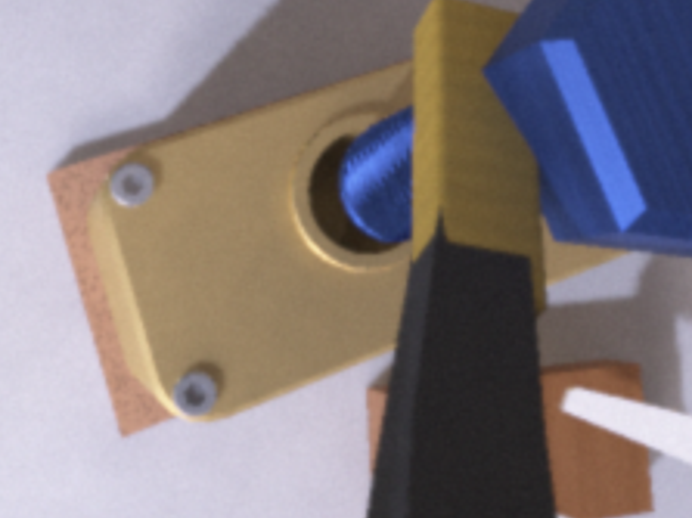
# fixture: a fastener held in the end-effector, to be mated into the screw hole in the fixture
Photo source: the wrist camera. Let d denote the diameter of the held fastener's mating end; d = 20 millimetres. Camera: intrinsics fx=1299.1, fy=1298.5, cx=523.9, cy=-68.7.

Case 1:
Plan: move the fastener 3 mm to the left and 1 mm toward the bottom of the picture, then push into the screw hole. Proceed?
Not yet. Swing the fastener's tail end 3 degrees to the left, pivoting on its leading end. Then make that move, and push it straight in.
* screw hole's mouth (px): [369, 190]
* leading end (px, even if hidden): [397, 180]
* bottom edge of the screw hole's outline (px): [367, 254]
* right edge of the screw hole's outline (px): [429, 192]
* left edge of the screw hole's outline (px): [307, 189]
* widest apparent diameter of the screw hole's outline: 126 px
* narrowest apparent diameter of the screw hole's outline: 121 px
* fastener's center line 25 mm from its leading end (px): [448, 163]
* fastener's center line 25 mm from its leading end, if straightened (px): [441, 168]
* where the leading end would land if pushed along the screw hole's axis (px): [386, 183]
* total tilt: 3 degrees
